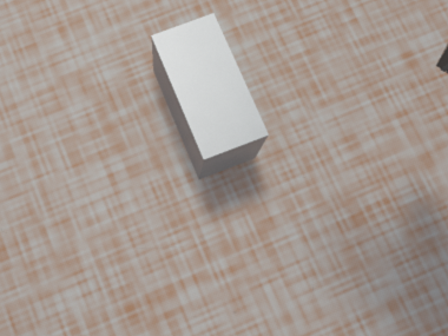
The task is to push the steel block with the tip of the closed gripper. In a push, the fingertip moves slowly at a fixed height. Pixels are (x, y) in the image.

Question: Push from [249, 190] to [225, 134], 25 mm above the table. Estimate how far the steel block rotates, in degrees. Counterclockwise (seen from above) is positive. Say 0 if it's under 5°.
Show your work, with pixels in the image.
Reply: In the image, it goes mostly up.
The center of mass is at [205, 100]. Projected to the push's height, it's at [207, 92].
The push's line passes through the center of mass.
Pushing up, through the center of mass, slides it with almost no turn.
Answer: 0
